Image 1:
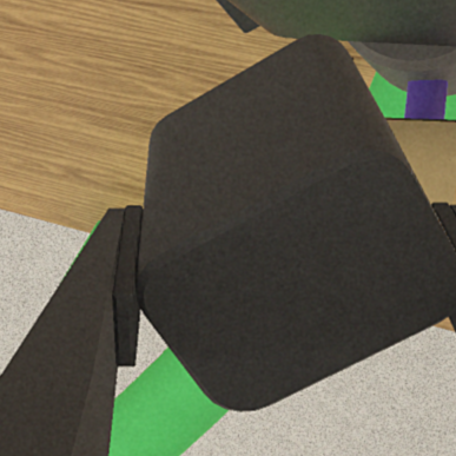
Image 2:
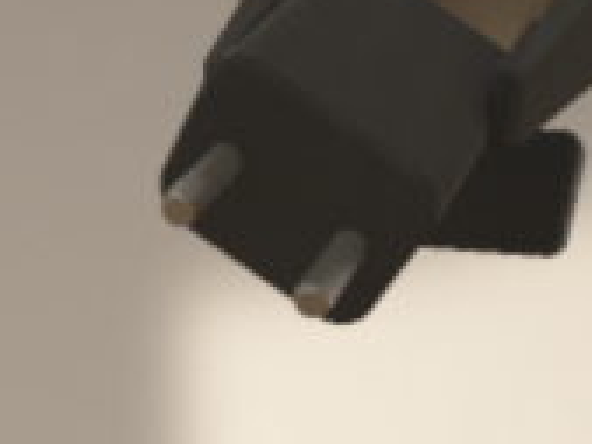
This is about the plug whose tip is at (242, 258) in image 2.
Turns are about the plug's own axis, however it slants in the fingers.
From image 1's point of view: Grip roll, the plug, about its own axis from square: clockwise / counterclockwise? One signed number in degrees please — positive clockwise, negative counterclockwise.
-31

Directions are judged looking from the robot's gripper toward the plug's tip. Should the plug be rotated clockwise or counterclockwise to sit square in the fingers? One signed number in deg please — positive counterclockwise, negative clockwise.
-31

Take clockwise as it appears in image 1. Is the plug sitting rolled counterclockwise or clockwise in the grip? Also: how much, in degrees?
Counterclockwise, 31°

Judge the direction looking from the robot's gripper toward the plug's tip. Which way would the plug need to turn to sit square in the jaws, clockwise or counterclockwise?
Clockwise
